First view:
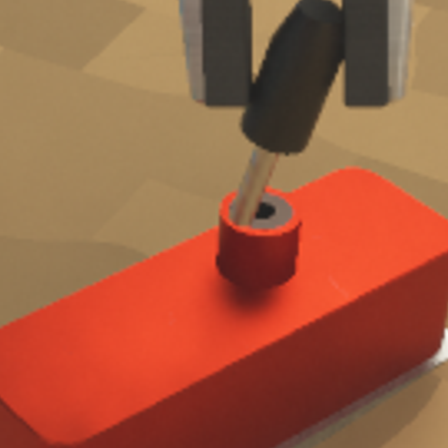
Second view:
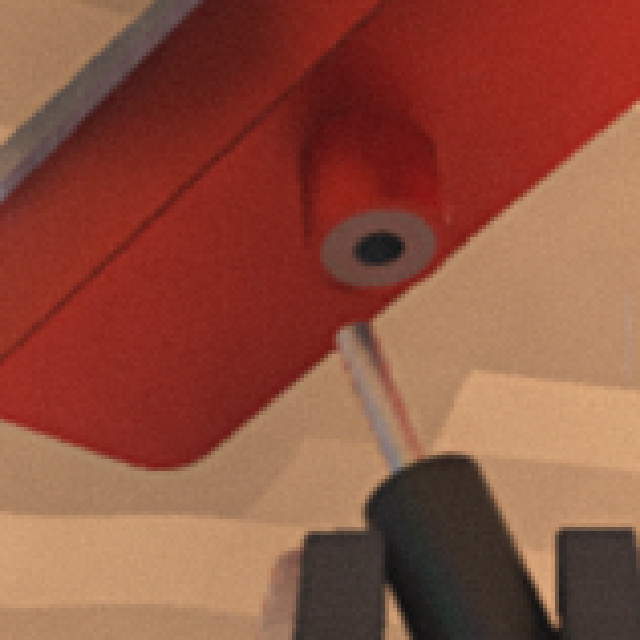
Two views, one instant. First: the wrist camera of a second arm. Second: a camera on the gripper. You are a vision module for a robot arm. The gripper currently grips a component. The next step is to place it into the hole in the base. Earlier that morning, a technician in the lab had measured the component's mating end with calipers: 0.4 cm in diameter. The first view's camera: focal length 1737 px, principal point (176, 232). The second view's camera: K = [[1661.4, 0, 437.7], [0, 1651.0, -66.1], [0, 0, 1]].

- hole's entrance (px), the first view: (261, 210)
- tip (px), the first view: (239, 221)
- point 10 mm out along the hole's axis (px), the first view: (265, 159)
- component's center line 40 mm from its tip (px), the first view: (321, 12)
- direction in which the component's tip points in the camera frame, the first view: [-0.27, 0.75, 0.60]
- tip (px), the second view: (353, 332)
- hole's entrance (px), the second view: (379, 248)
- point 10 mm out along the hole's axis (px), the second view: (391, 338)
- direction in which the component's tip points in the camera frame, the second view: [-0.36, -0.59, 0.72]
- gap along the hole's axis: 0.0030 m
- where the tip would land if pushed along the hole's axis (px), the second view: (350, 306)
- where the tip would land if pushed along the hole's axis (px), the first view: (237, 237)
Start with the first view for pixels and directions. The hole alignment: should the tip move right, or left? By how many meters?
right, 0.0034 m
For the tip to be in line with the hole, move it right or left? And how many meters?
right, 0.0034 m
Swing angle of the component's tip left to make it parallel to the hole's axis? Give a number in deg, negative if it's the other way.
-14
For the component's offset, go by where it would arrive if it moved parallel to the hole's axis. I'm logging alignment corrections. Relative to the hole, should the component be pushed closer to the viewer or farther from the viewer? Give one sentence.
It should be pushed farther from the viewer.
